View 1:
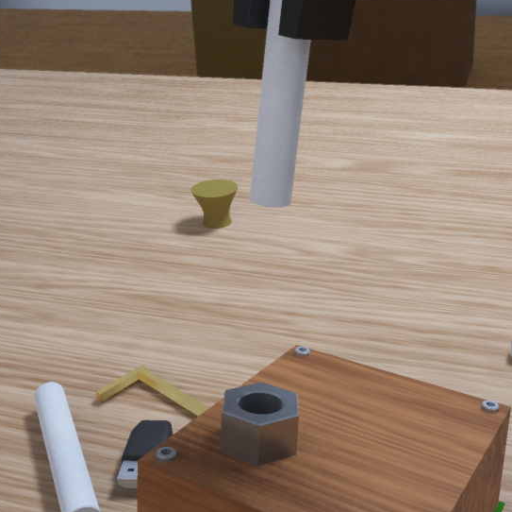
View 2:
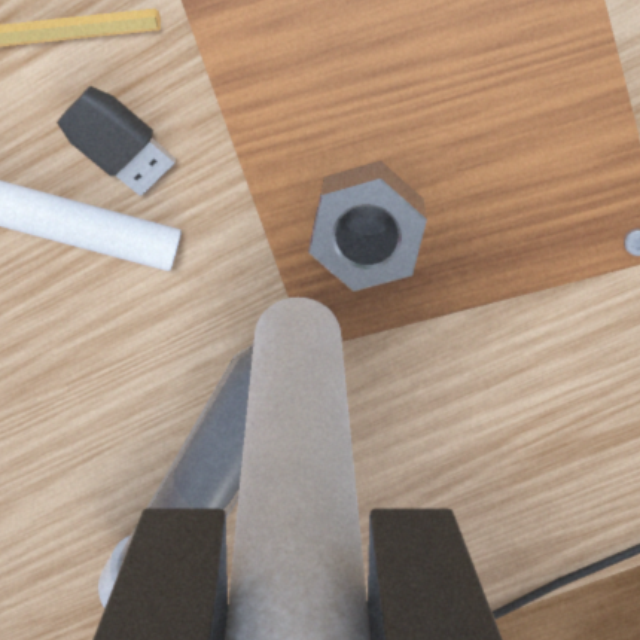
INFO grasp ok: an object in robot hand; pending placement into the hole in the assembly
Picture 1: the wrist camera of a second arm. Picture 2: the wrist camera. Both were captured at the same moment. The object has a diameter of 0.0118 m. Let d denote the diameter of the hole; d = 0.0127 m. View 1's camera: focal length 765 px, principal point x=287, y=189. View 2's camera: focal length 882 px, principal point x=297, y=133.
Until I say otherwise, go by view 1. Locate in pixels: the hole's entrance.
x=260, y=401
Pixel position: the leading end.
x=270, y=200
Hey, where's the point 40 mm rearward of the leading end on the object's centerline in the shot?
x=286, y=59
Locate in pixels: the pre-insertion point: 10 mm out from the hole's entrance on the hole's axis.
x=262, y=369
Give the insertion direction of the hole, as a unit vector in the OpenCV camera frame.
[-0.05, 0.97, 0.23]
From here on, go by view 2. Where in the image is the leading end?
x=297, y=336
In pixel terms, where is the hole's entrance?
x=366, y=236
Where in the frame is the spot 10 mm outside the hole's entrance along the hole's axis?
x=365, y=256
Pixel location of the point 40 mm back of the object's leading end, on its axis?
x=297, y=544
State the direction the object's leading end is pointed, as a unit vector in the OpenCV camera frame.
[0.00, -0.26, 0.97]
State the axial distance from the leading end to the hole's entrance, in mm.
56.6 mm
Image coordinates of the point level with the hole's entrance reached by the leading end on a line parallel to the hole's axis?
x=323, y=200
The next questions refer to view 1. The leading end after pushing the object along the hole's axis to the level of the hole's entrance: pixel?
x=261, y=382
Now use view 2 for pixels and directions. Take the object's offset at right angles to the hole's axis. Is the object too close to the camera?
Yes.
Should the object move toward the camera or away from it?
away
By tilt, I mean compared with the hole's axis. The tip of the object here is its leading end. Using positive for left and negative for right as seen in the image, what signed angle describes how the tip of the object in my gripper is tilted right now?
5°
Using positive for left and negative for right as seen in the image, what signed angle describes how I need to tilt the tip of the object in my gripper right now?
-5°
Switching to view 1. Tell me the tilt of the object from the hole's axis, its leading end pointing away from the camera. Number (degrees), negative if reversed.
+4
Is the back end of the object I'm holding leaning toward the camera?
Yes.
